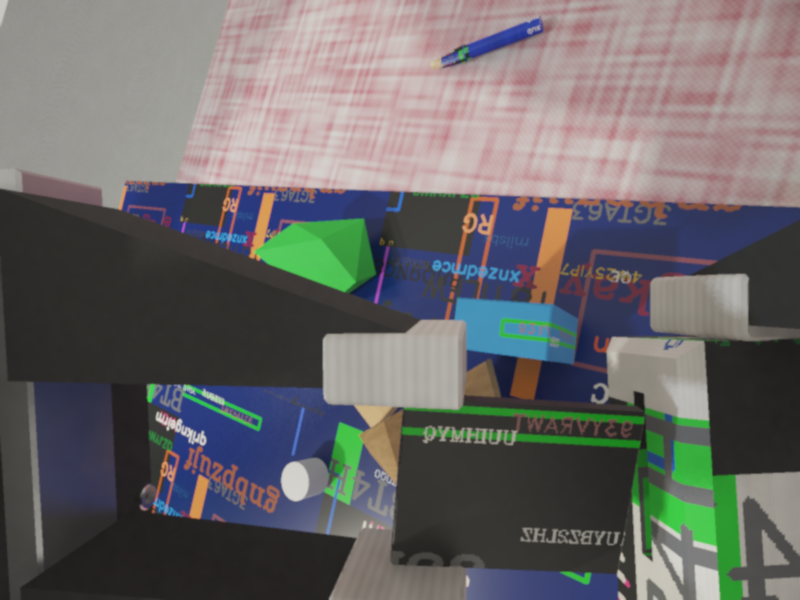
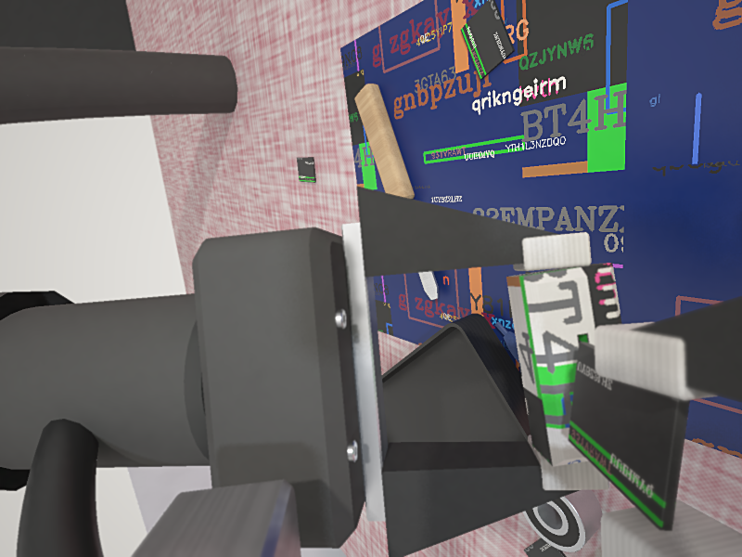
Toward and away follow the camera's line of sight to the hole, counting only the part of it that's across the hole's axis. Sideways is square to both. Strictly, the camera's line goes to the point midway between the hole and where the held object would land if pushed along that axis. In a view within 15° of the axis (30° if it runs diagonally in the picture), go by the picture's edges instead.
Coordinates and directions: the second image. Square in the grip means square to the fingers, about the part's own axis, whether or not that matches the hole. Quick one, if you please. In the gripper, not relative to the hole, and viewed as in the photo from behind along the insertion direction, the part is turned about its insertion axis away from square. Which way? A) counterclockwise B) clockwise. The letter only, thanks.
B
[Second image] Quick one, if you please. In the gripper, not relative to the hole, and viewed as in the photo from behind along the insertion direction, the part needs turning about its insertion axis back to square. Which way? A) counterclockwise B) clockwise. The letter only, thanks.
A
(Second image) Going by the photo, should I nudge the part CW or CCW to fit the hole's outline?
Nudge it 13° CCW.
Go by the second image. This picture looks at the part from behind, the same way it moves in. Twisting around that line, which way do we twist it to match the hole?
Counterclockwise.
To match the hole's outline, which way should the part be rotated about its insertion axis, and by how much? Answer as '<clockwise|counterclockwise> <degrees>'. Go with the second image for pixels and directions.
counterclockwise 13
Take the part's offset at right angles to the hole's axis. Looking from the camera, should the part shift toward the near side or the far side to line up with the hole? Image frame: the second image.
Far side
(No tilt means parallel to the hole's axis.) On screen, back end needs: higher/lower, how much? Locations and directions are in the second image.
Higher, 4°
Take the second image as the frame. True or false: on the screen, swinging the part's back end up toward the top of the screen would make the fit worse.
False
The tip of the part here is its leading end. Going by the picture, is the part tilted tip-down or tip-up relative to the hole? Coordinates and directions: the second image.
tip-up
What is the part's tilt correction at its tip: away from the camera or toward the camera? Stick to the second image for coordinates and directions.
The tip needs 3° away from the camera.
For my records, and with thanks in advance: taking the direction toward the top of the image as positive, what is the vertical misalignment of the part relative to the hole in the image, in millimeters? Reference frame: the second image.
-3.3 mm
